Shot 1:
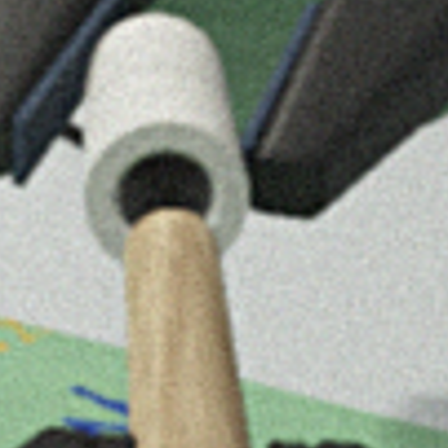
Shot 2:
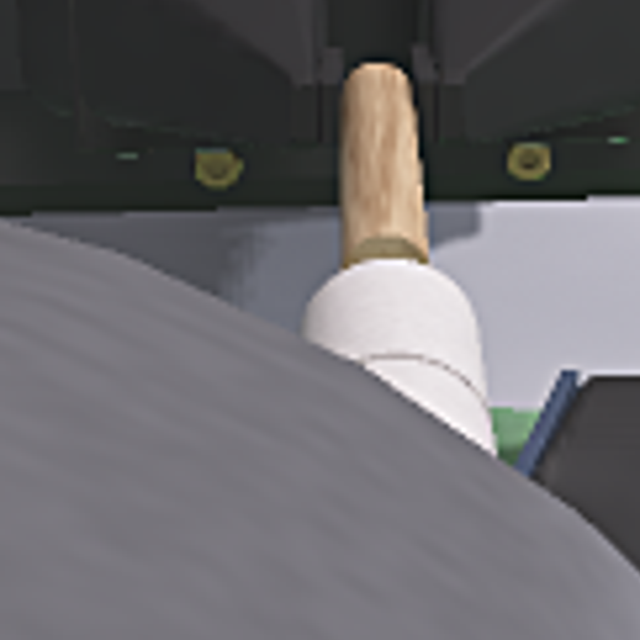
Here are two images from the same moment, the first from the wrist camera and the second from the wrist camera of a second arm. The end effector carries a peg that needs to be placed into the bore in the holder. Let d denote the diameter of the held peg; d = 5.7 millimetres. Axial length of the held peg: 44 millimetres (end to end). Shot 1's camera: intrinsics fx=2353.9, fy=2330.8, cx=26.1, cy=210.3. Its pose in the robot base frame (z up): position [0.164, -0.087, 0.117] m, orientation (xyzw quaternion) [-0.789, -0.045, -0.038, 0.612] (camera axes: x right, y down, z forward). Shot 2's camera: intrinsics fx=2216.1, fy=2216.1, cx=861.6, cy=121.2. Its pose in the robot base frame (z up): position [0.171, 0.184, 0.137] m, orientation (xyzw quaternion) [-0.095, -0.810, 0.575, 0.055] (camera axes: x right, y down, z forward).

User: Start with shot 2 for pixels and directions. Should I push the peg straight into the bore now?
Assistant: Yes. It's lined up and straight, so guide it straight in.
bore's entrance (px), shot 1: [166, 200]
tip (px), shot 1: [171, 255]
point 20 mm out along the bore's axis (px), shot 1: [176, 301]
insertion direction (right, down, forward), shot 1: [0.03, -0.29, 0.96]
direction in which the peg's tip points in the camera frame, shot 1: [0.03, -0.29, 0.96]
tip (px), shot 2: [385, 276]
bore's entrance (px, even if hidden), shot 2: [388, 342]
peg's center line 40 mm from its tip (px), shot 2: [378, 109]
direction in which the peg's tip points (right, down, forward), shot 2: [0.22, 0.28, -0.94]
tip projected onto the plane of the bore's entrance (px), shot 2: [388, 342]
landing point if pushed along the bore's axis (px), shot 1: [166, 200]
